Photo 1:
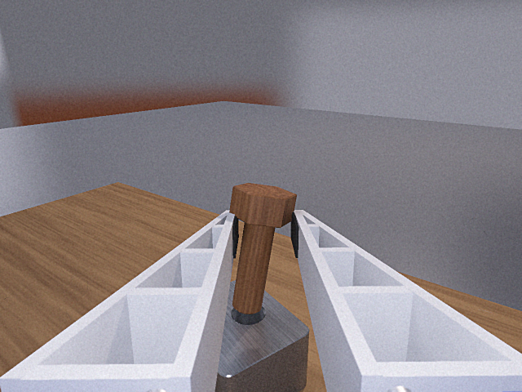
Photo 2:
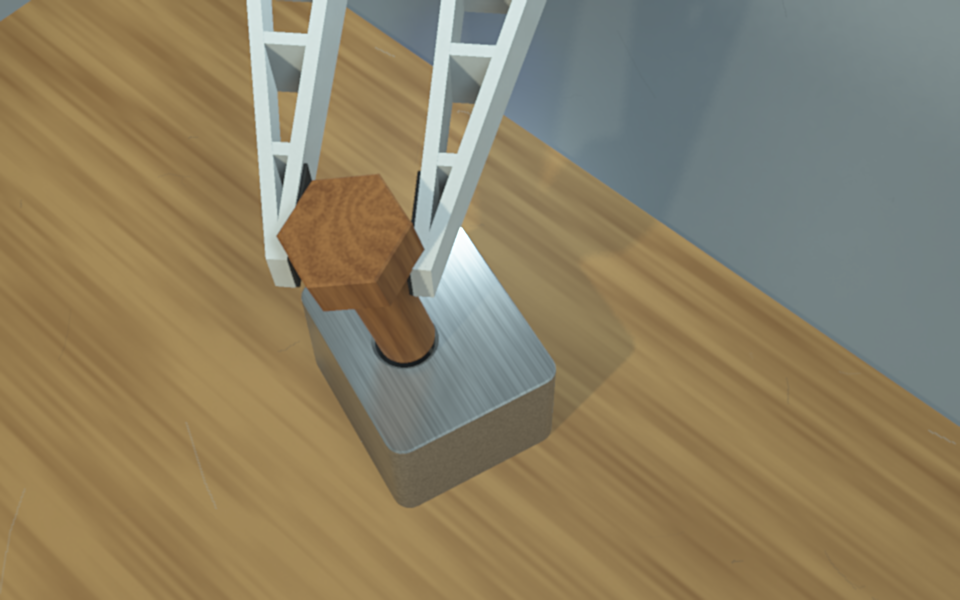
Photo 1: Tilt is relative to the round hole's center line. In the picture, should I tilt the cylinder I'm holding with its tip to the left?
No
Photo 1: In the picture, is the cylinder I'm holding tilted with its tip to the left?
Yes
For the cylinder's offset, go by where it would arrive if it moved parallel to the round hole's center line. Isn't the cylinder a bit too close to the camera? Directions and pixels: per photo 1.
No
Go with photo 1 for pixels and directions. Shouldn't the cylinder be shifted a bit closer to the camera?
Yes
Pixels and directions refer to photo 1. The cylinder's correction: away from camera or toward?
Toward the camera.
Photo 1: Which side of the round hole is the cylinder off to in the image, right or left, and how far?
Left, 0.9 mm
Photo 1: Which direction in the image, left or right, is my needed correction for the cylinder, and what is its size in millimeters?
Right, 0.9 mm
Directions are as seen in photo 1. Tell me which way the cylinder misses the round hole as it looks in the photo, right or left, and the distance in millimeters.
Left, 0.9 millimeters
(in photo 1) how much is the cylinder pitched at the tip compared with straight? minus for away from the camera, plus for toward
+8°
